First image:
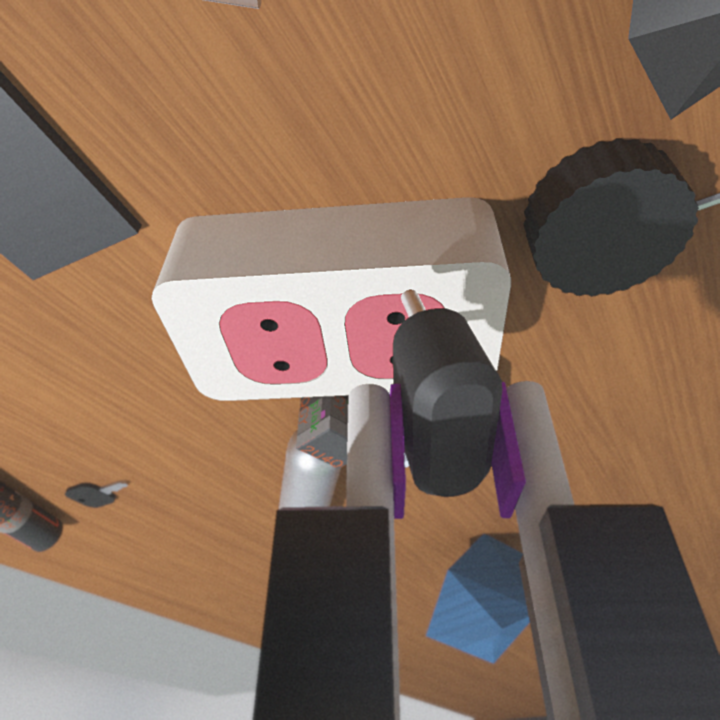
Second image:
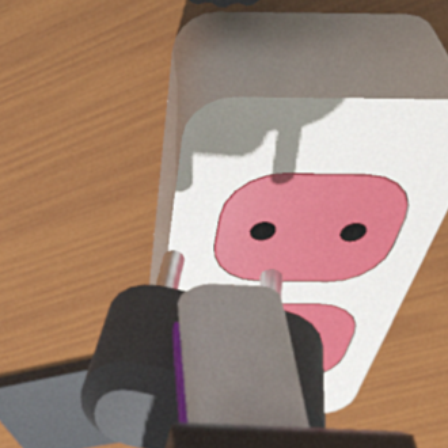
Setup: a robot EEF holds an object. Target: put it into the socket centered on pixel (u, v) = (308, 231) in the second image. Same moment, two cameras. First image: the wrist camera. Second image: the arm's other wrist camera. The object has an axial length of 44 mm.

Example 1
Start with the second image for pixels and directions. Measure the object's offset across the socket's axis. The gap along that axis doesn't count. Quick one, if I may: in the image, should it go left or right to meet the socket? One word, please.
right
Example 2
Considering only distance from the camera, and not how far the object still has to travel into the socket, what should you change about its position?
Move it farther from the camera
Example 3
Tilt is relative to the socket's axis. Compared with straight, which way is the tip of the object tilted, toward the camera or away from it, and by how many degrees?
Away from the camera, 14°
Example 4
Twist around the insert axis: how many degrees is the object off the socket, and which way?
3°, clockwise
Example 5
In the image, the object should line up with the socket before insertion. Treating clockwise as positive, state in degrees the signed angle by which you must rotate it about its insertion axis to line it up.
-3°
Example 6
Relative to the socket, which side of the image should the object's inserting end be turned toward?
Left
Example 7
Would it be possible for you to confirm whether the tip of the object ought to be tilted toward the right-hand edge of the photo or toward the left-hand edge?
It ought to be tilted toward the left-hand edge.
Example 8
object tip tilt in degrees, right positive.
8
